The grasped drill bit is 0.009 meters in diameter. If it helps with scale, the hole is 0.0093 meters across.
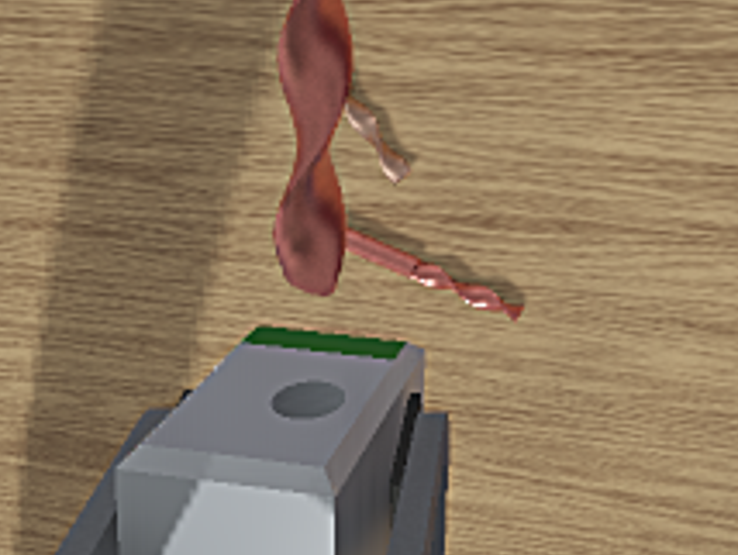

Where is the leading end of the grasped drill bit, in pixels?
(308,282)
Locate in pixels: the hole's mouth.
(308,399)
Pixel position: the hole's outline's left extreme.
(271,402)
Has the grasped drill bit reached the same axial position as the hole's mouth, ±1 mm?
No
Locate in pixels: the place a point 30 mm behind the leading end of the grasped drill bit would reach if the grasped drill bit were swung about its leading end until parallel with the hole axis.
(307,50)
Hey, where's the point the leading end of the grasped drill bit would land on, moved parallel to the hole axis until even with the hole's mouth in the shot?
(309,399)
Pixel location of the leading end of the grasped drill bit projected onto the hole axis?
(308,282)
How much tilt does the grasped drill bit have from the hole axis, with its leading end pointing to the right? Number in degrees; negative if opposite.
-2
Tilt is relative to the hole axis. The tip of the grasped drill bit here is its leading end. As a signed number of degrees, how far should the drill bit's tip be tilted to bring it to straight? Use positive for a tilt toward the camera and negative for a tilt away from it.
+2°
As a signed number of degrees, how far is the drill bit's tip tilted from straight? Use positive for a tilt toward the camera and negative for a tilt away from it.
-2°
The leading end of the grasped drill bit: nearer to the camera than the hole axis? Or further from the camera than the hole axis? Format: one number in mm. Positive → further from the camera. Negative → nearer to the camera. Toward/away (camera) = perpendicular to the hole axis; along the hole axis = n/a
0.1
